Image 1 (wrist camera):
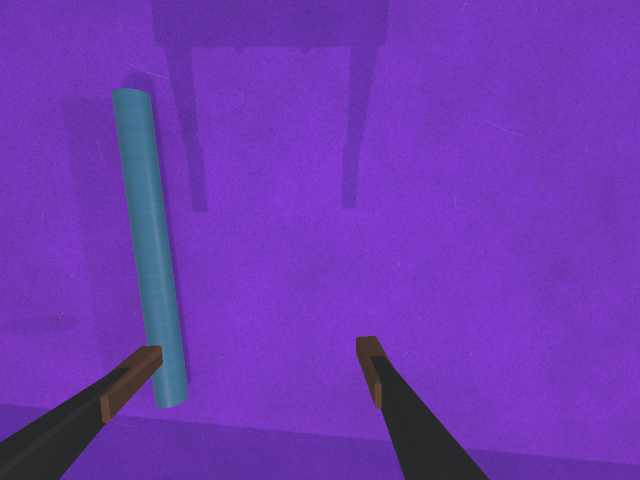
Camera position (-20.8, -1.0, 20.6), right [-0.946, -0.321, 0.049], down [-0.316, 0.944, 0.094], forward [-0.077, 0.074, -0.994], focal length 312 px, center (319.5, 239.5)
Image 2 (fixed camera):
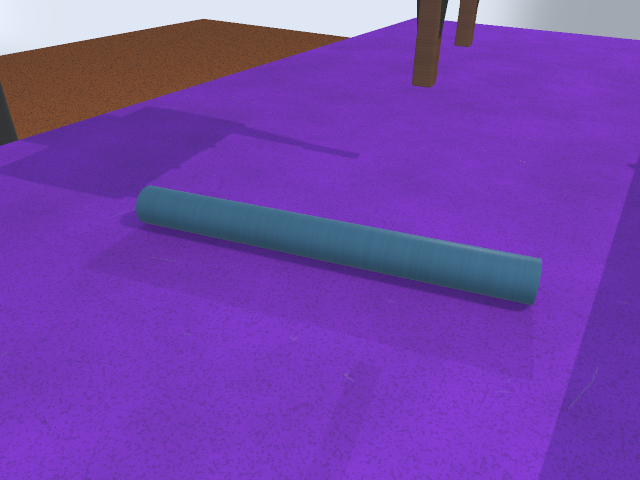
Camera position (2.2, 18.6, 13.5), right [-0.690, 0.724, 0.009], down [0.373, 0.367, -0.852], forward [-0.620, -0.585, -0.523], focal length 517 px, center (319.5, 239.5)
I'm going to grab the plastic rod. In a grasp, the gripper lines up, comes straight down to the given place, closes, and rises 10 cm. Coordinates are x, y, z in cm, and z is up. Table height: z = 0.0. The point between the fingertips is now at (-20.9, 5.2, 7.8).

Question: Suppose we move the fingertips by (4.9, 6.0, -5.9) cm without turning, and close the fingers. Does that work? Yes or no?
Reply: No
